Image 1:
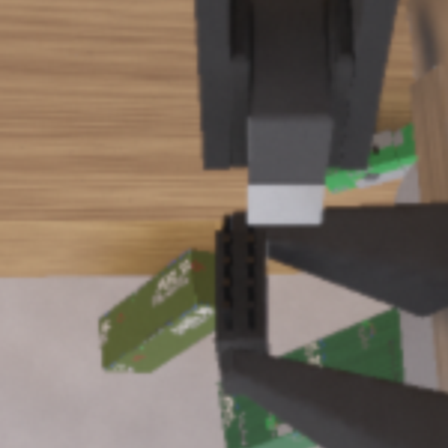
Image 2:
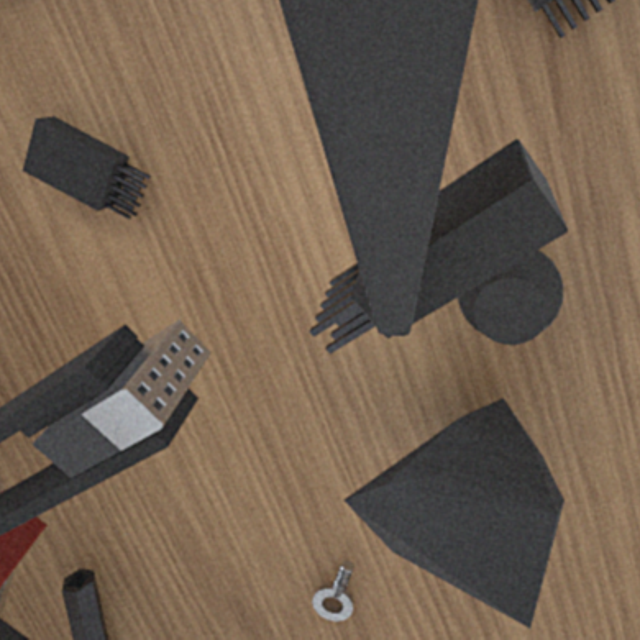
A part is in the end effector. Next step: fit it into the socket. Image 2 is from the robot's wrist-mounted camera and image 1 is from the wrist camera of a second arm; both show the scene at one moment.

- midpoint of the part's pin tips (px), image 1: [238, 260]
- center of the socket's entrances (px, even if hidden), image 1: [282, 156]
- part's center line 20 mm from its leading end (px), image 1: [243, 309]
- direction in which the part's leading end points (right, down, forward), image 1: [-0.04, -0.50, -0.86]
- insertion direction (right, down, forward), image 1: [0.00, -0.53, -0.85]
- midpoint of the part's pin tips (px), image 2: [330, 314]
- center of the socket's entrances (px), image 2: [172, 368]
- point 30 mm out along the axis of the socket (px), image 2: [307, 288]
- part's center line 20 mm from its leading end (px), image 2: [436, 246]
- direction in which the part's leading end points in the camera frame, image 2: [-0.79, 0.52, 0.33]
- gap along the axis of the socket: 30.1 mm
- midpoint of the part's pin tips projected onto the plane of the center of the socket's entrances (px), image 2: [194, 390]
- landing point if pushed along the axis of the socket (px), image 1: [238, 156]
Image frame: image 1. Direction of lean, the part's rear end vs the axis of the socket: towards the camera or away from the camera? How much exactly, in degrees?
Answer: 2.1° away
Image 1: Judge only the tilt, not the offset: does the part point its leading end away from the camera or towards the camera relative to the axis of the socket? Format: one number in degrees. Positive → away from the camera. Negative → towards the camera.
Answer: -2.1
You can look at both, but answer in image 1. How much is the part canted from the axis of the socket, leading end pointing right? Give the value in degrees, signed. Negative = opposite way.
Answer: -2.1
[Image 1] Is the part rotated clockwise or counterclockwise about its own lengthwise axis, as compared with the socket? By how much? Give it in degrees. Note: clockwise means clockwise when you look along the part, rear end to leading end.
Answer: 0.0°
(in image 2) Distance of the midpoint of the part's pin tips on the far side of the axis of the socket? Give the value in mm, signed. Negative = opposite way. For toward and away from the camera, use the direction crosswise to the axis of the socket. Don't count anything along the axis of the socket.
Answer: 1.9
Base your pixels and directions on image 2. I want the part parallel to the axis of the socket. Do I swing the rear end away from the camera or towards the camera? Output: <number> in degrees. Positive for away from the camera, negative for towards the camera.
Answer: -1.1
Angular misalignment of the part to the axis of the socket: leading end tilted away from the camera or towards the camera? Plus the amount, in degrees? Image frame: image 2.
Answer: 1.1° towards
